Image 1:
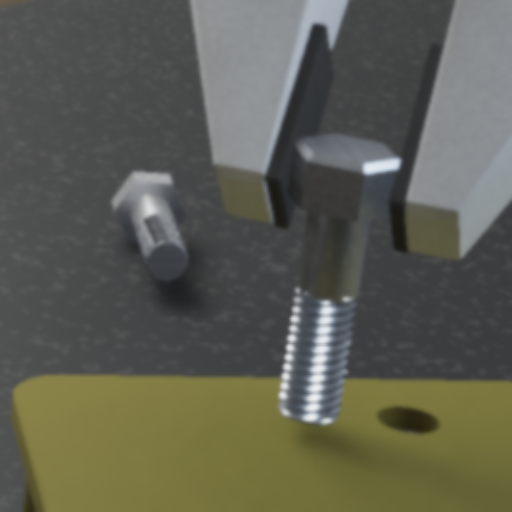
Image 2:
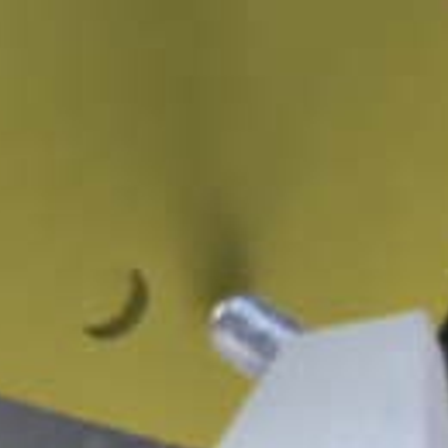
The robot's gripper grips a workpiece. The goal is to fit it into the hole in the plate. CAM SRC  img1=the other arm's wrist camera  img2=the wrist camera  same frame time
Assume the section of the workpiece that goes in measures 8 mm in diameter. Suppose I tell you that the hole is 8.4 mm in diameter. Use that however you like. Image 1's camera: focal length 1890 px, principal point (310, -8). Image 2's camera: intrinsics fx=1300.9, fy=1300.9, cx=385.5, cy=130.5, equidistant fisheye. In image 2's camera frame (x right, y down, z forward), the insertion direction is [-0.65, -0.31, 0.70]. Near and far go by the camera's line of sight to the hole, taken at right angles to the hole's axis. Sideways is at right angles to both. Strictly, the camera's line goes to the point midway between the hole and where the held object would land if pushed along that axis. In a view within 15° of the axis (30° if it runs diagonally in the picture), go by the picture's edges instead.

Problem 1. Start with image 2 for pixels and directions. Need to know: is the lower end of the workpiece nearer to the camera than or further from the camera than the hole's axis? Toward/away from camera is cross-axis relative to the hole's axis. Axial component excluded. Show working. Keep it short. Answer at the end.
Image 2: tip at (236, 323), hole at (114, 303)
Image 1: tip at (308, 412), hole at (408, 419)
Let g be the gap along the axis, d the offset away from image 2's camera, and s the offset downward in image 2
s ≈ -6.4 mm
In image 2 it looks 11.9 mm out along the axis: 0.64 g + 0.77 d + 0.03 s = 11.9
In image 1 it looks -1.1 mm out along the axis: 0.92 g - 0.06 d + 0.38 s = -1.1
Solving: g = 2.3 mm, d = 13.8 mm
=> Further
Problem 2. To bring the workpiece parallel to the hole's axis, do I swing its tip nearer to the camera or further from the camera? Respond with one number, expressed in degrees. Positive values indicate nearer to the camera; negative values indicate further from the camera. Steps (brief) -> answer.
If it were straight, the workpiece would be seen about 44° from end-on
It's seen about 44° from end-on
Its tail end leans 44 - 44 = 0°
=> 0
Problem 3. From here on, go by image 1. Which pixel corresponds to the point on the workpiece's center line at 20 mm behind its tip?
(331, 263)
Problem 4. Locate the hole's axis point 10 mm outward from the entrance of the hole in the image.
(419, 347)
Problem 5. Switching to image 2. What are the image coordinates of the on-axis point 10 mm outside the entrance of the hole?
(164, 344)
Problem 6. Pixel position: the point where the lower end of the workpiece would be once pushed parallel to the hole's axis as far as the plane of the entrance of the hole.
(224, 314)
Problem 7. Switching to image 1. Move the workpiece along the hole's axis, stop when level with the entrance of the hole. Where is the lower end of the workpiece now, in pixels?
(306, 429)
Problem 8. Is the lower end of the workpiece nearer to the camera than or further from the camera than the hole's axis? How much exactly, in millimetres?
Nearer, 8.1 mm
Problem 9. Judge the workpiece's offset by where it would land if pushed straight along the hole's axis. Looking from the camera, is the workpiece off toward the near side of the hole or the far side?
Near side
